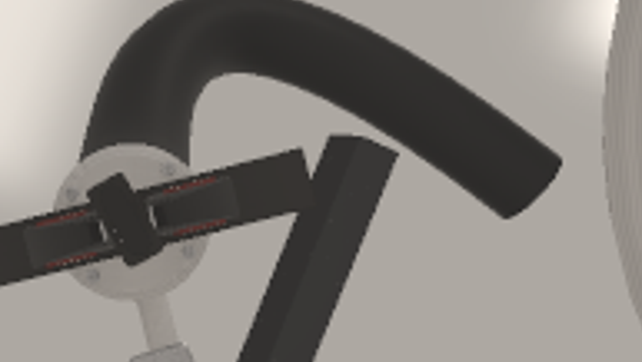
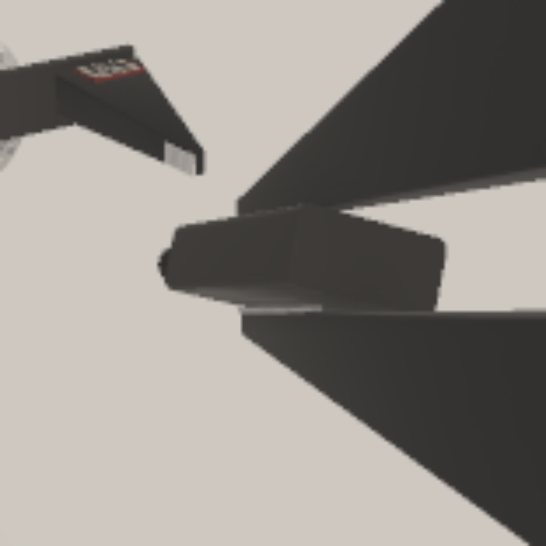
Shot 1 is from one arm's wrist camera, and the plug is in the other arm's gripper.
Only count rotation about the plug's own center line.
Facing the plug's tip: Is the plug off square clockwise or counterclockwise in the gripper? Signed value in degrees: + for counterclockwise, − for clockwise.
15
